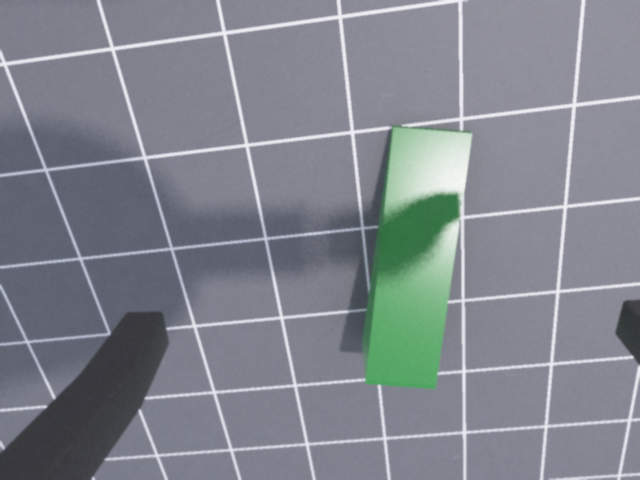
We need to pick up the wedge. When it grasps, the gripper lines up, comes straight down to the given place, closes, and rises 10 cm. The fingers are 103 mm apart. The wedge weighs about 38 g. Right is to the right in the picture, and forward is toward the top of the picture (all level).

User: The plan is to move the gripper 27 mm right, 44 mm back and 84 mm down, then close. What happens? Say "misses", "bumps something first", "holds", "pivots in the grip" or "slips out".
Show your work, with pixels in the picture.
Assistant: Open fingertips: [302, 292] and [557, 285]
Their height above the table: 7 mm
Way in: clear.
The fingers overlap it by 14 mm from their tips.
Width at the pads: 28 mm
Once gripped, the pads press on it head-on.
Weight: about 38 g
Center of mass: [408, 287], 3 mm horizontally from the middle of where it's gripped
The pads can hold that.
Answer: holds

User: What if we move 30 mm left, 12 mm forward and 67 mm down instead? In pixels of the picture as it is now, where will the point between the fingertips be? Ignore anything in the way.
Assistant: [281, 172]

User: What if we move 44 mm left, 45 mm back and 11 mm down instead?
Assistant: [221, 425]

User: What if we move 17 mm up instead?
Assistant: [396, 374]

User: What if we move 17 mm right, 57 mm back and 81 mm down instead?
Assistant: [403, 318]
